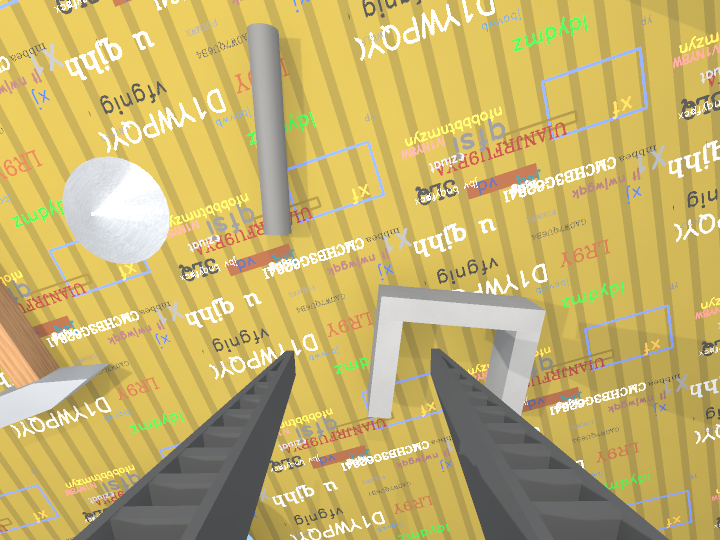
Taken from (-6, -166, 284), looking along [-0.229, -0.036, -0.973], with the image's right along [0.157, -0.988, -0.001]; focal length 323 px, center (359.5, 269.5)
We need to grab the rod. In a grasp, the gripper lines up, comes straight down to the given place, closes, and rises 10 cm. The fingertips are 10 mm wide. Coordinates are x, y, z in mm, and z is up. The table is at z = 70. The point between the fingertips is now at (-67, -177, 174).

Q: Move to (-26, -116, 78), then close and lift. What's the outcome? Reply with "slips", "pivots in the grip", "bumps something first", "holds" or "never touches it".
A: holds

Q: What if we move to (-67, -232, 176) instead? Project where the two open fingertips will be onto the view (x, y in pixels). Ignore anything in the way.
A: (440, 386) and (576, 384)
